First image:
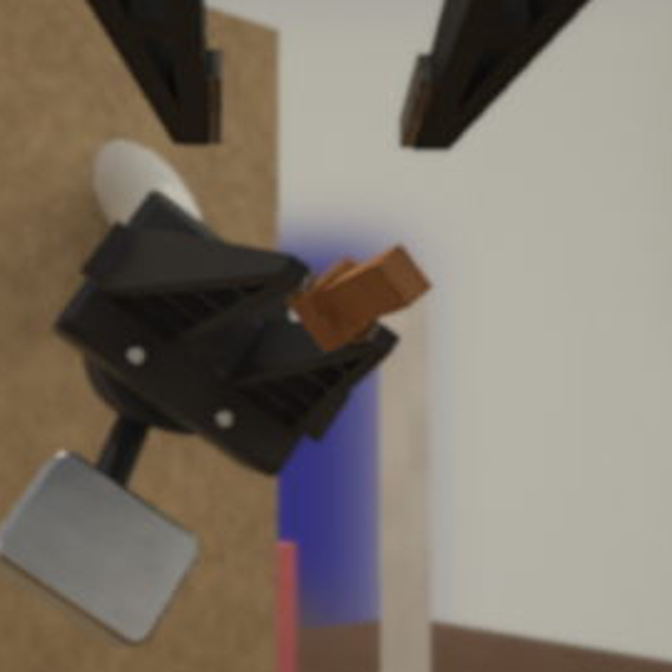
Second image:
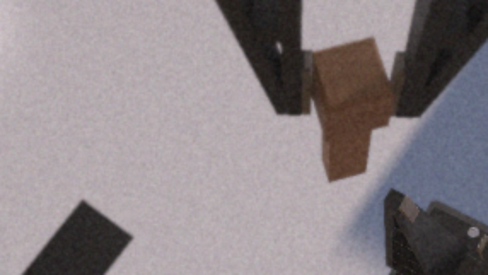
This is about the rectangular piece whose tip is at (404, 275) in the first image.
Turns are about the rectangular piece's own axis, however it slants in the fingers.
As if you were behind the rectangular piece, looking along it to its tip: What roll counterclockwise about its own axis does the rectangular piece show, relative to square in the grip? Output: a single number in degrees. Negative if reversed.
16.3

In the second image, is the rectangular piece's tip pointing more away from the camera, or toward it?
away

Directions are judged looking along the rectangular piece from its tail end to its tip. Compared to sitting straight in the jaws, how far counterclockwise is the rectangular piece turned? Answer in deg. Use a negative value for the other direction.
16.3
